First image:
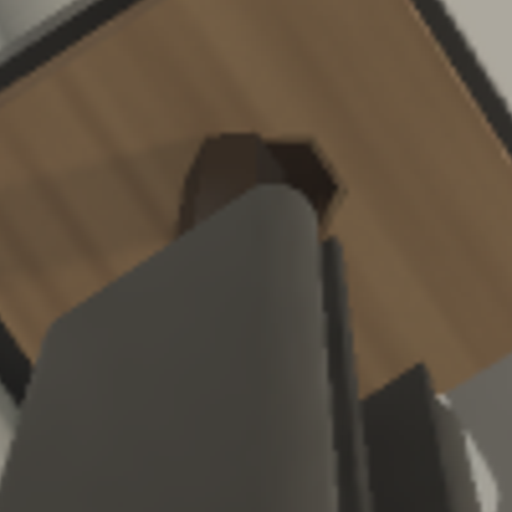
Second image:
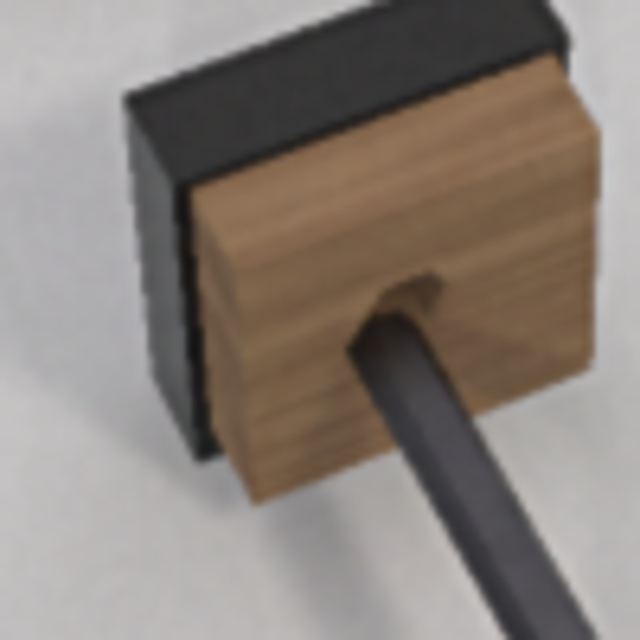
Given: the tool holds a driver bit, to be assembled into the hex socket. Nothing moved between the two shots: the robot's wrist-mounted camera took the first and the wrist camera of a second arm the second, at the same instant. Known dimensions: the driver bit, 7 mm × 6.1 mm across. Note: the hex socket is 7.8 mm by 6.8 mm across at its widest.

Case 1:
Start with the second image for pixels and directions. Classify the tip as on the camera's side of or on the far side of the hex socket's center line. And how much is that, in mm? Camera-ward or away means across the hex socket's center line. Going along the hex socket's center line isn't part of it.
far side, 1.2 mm
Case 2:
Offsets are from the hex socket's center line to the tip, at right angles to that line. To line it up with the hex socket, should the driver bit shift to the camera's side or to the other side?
the camera's side
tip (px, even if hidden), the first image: (234, 175)
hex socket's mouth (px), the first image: (282, 193)
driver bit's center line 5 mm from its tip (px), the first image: (233, 191)
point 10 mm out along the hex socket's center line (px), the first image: (283, 227)
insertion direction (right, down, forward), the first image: [0.01, -0.28, 0.96]
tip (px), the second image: (379, 333)
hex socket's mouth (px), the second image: (408, 306)
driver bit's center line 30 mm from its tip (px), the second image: (531, 602)
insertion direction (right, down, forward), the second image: [-0.45, -0.68, 0.58]
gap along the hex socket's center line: 0.1 mm
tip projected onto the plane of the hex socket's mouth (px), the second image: (378, 331)
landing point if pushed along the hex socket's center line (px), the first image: (234, 174)
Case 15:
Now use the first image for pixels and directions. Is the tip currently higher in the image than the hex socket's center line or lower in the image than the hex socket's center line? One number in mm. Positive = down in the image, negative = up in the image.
-1.3
